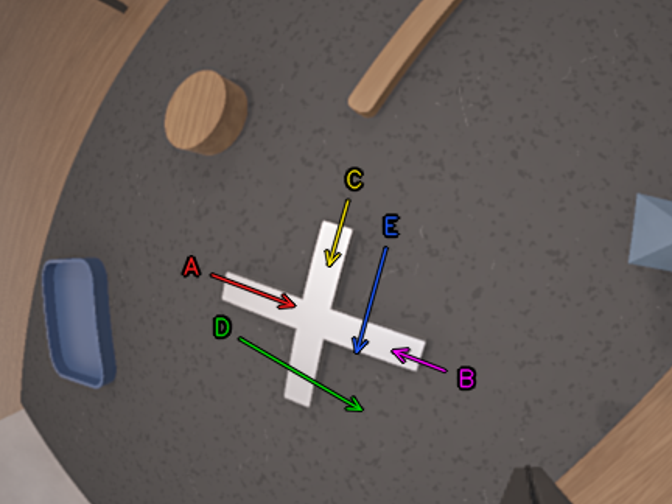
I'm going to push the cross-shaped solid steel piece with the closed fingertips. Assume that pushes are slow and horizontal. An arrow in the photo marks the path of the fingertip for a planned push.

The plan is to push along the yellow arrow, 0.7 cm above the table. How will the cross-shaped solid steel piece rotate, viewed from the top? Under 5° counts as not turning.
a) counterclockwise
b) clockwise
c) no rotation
c

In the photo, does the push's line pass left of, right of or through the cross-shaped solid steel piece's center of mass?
Through it

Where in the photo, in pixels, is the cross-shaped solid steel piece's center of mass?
(316, 317)

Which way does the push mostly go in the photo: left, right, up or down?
down

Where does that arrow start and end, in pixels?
From (348, 200) to (329, 264)
